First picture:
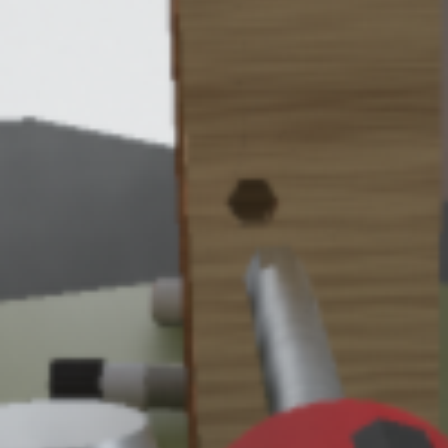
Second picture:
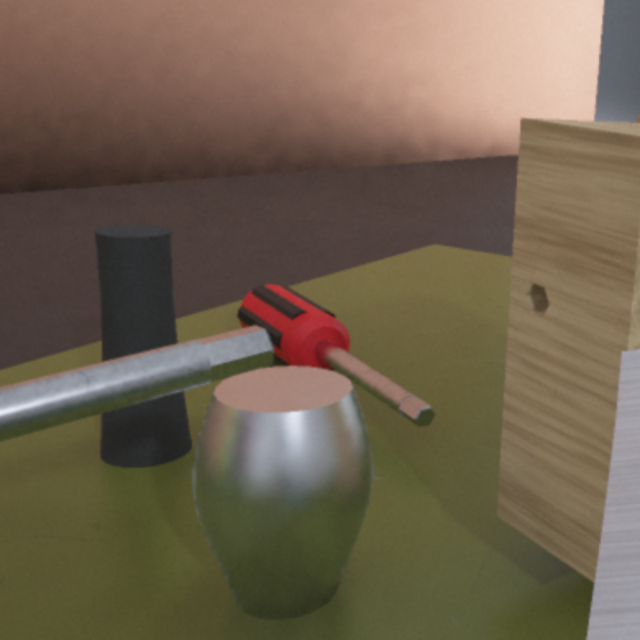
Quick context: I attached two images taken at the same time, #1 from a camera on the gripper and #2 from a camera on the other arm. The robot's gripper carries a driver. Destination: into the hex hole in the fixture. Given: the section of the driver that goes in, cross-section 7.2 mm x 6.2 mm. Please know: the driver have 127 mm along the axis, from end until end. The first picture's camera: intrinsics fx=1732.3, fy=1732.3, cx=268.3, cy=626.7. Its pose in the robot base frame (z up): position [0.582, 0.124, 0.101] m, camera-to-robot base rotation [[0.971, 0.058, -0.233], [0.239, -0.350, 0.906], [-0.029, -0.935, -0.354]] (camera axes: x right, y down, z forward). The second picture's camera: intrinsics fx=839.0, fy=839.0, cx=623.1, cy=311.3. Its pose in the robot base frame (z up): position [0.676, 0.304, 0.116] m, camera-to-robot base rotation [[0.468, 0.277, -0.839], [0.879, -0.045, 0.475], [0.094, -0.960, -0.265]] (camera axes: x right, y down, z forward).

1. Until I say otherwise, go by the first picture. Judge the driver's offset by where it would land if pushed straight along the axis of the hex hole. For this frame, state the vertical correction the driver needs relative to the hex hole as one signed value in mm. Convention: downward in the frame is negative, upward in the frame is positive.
+0.8 mm
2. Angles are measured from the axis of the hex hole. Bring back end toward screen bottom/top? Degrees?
Toward screen top, 7°
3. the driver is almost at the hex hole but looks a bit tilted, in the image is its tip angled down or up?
its tip is angled up.
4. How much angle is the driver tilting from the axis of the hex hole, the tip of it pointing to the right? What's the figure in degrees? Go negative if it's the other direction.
0
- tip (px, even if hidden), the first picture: (275, 272)
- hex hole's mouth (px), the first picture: (252, 203)
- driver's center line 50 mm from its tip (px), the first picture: (311, 427)
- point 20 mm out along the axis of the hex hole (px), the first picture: (259, 221)
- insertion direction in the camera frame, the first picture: [-0.06, -0.35, 0.93]
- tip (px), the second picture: (266, 344)
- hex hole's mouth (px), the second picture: (537, 300)
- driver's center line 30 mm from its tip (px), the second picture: (54, 400)
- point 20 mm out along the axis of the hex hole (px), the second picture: (458, 312)
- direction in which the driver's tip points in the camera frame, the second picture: [0.71, -0.23, 0.67]
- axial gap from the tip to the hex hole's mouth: 57.5 mm
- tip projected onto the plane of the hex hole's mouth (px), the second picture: (536, 303)
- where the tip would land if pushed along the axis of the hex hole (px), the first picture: (252, 208)
